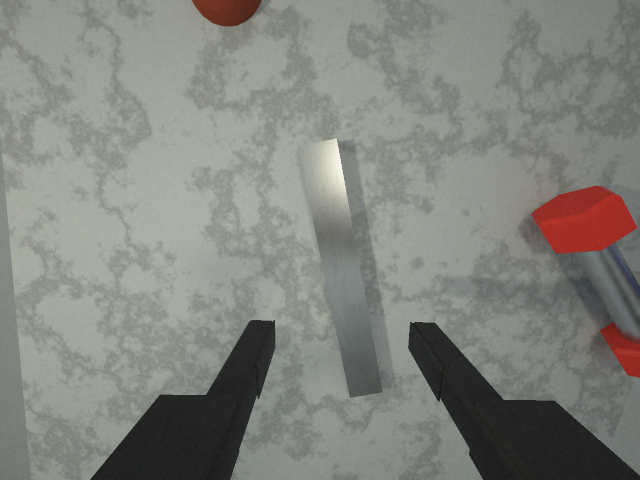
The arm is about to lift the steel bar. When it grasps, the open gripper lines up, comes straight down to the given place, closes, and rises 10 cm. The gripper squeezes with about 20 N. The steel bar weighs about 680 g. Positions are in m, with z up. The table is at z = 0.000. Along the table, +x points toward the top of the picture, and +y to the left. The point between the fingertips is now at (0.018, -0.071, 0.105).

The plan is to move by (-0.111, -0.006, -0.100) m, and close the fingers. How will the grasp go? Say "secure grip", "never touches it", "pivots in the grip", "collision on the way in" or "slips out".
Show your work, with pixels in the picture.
Open fingertips: (304, 384) and (373, 385)
Their height above the table: 0.005 m
Way in: a finger hits the steel bar at (381, 385).
Answer: collision on the way in

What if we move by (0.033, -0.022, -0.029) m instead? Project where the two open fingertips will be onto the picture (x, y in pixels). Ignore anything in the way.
(321, 254) and (434, 255)
